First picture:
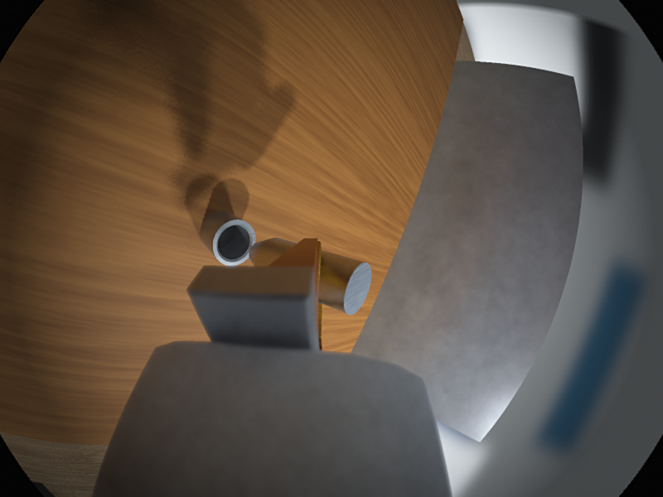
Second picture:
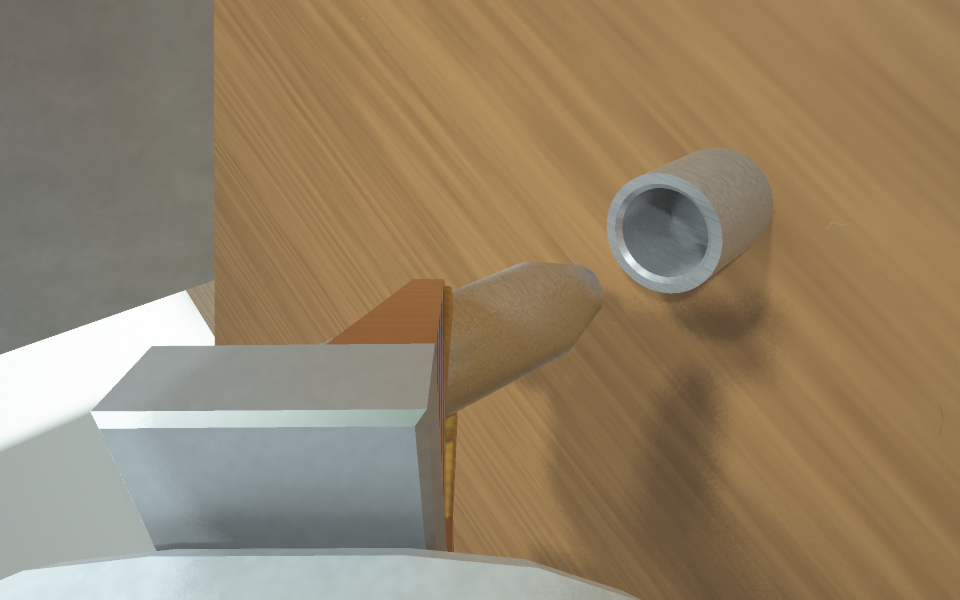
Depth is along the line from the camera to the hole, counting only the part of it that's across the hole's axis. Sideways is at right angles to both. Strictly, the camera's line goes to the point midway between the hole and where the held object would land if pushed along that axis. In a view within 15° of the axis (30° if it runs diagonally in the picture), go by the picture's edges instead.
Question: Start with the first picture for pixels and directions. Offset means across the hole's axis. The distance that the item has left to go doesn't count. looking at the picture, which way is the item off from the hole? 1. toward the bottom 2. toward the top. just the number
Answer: 2

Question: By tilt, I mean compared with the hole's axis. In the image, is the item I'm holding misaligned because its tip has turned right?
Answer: No

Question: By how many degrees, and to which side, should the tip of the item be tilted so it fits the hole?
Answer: 9.2° to the right

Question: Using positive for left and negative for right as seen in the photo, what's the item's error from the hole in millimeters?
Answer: -1.3 mm

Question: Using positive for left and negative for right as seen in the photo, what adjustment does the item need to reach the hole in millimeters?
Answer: +1.3 mm

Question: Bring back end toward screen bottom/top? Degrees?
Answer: Toward screen bottom, 2.7°

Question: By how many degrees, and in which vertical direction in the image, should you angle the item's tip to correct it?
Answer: 2.7° up

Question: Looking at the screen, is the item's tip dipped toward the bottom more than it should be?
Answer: Yes
